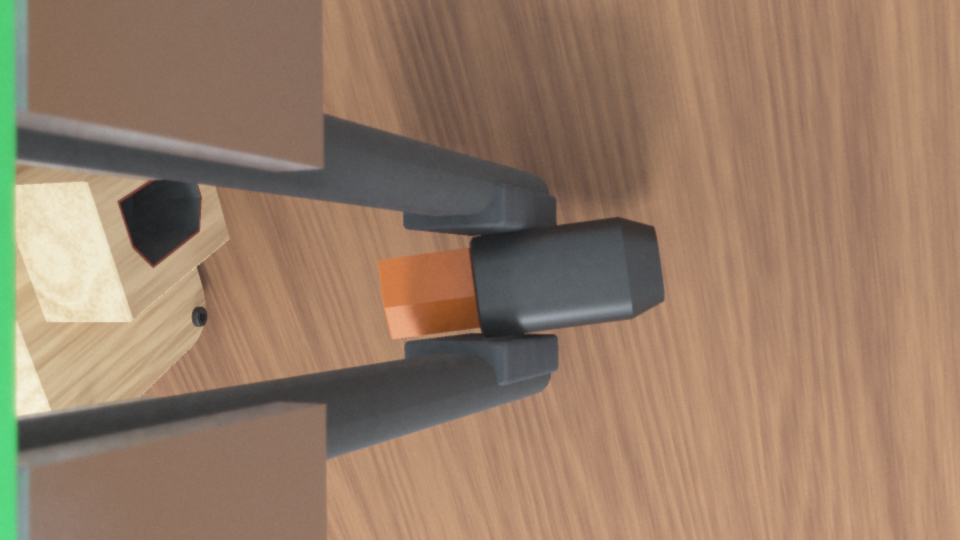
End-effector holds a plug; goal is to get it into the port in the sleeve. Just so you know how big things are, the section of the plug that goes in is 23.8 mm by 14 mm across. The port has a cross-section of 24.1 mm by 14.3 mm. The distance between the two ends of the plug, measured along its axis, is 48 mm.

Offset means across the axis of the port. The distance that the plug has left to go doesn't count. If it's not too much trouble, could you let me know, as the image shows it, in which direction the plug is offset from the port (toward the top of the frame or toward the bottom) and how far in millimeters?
Toward the bottom of the frame, 17.5 mm

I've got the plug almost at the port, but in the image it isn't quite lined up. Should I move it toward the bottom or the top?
top

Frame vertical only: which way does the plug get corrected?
Toward the top

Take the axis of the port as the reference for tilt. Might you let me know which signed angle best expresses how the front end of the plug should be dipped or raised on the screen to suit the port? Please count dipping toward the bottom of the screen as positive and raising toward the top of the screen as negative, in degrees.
-7°

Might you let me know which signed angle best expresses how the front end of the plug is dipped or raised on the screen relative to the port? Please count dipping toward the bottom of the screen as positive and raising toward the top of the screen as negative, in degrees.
+7°

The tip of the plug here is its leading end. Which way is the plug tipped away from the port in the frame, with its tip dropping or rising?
dropping

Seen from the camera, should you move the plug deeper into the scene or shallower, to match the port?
Shallower

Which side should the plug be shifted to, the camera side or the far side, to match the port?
The camera side, 5.6 mm.

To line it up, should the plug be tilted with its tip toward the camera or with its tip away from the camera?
Tilt it 13° with its tip away from the camera.
